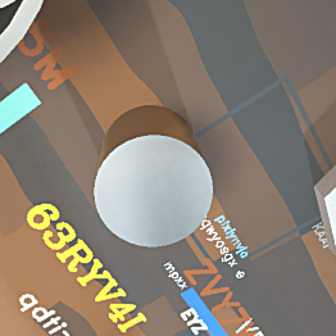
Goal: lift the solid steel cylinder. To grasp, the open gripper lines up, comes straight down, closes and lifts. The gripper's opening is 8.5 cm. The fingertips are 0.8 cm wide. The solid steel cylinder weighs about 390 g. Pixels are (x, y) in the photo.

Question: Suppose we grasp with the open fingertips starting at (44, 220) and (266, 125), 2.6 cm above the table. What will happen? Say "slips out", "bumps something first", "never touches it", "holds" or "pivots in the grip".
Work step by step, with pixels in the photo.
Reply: Way in: clear.
The fingers overlap it by 1.8 cm from their tips.
Width at the pads: 3.7 cm
Once gripped, the pads press on it head-on.
Weight: about 390 g
Center of mass: (151, 171), 0.0 cm horizontally from the middle of where it's gripped
The pads can hold that.
Answer: holds
